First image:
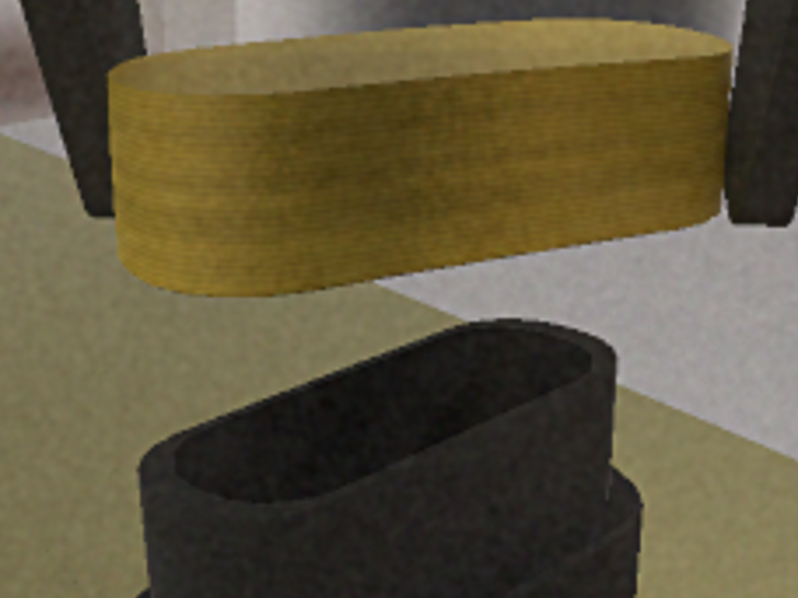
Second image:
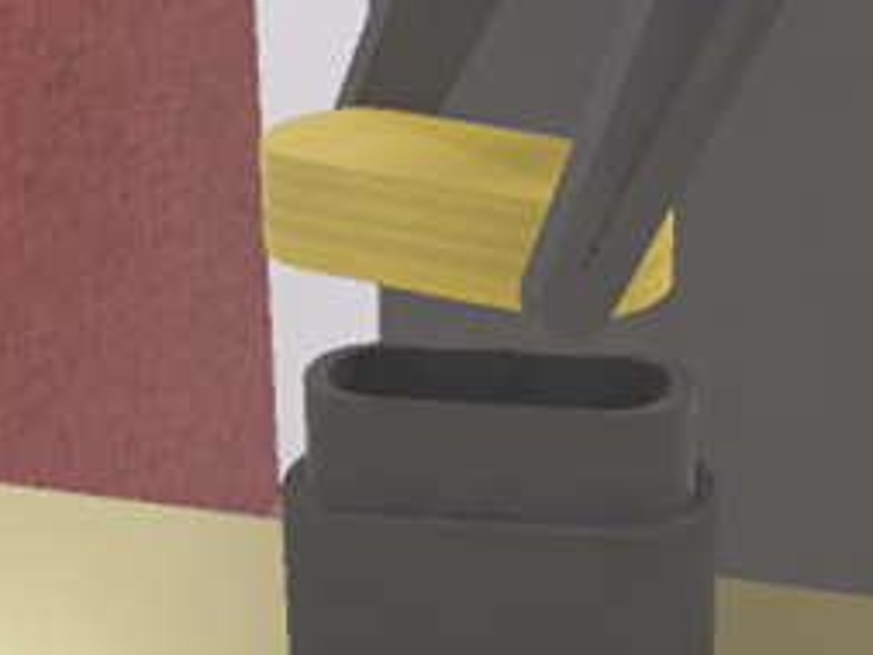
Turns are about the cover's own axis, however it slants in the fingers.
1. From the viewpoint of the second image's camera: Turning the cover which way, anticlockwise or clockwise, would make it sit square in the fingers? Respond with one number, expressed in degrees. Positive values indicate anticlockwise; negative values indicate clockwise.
-31.3
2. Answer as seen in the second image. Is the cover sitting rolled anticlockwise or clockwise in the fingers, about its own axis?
anticlockwise
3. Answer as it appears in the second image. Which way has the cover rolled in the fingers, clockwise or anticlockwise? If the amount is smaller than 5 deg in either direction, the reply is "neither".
anticlockwise
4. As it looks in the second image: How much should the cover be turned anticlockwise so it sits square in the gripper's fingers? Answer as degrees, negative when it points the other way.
-31.3
